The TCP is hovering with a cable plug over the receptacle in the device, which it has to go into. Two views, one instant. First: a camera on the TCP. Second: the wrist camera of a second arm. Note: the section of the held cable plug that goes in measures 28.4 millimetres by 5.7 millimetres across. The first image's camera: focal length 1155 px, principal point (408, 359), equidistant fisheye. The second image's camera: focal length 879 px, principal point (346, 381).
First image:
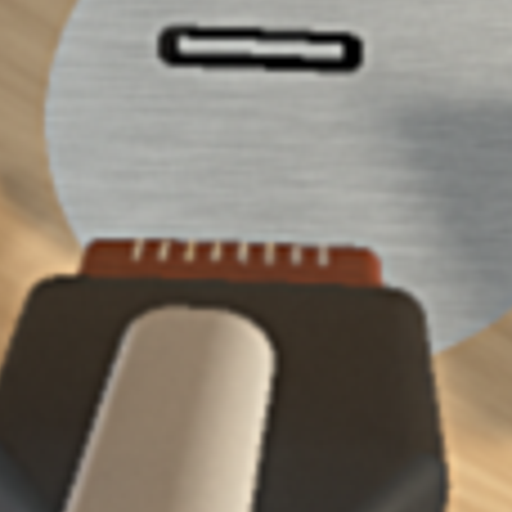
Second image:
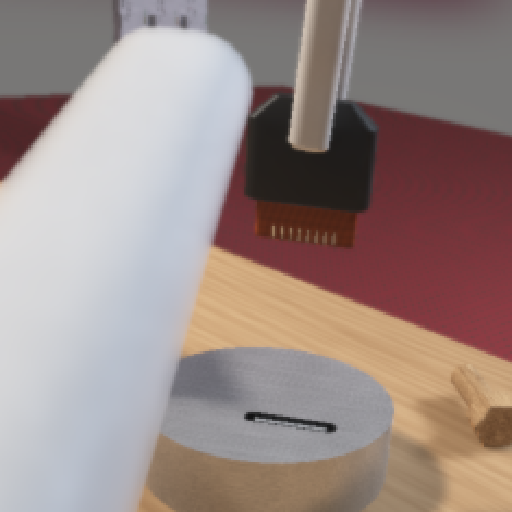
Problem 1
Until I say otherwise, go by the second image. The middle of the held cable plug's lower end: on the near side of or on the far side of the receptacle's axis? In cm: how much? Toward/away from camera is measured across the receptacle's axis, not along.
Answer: 0.00 cm

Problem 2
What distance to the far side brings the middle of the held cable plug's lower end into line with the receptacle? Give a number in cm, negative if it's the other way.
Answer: 0.00

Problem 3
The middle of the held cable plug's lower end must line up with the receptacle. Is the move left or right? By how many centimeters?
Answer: 0.03 cm left

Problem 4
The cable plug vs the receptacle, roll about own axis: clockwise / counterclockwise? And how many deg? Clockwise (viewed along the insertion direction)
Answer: 0.0°

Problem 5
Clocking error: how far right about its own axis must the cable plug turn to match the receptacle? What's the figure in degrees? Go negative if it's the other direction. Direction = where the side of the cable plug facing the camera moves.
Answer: 0.0
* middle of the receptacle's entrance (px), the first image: (260, 49)
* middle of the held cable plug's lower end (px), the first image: (231, 265)
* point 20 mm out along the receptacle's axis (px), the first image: (253, 105)
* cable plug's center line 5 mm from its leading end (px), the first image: (228, 294)
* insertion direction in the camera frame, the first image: [-0.07, -0.58, 0.81]
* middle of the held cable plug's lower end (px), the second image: (304, 240)
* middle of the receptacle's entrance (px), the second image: (290, 422)
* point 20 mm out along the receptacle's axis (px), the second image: (294, 364)
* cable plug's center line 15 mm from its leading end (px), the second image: (308, 187)
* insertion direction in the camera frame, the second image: [-0.09, 0.90, 0.43]
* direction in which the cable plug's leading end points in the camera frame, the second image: [-0.09, 0.90, 0.43]
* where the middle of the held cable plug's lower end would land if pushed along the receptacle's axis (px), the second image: (291, 422)
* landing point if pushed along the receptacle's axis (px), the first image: (257, 49)
